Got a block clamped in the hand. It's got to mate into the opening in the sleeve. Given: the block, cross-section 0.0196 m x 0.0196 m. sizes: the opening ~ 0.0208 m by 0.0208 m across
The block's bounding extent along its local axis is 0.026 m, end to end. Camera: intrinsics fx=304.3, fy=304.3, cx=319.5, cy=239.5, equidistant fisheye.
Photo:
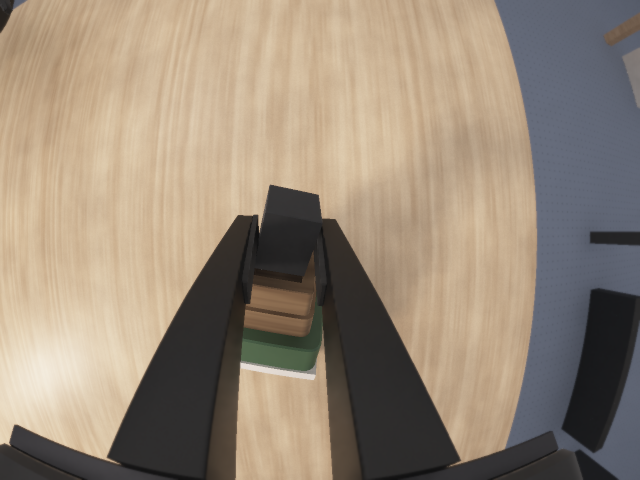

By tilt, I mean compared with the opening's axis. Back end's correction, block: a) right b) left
b

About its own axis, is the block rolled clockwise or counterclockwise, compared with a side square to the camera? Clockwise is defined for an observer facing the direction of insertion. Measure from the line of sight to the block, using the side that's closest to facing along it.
Counterclockwise

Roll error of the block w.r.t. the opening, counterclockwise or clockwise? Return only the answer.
Counterclockwise

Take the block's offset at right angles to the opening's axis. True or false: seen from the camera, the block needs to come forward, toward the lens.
False

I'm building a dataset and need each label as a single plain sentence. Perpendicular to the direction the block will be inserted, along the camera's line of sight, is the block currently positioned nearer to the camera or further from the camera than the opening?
It is positioned nearer to the camera.

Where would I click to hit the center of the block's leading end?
[279, 256]

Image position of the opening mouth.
[279, 261]

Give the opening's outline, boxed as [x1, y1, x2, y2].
[249, 241, 306, 283]

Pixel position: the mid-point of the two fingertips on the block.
[286, 226]

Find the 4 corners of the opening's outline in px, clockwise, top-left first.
[260, 241], [306, 249], [301, 283], [249, 274]

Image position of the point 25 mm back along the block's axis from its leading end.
[293, 204]

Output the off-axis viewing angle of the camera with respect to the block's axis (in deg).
50 degrees

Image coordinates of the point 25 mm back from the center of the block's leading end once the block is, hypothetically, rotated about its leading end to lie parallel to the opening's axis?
[285, 204]

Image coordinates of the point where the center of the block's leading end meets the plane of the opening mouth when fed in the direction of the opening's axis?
[279, 263]
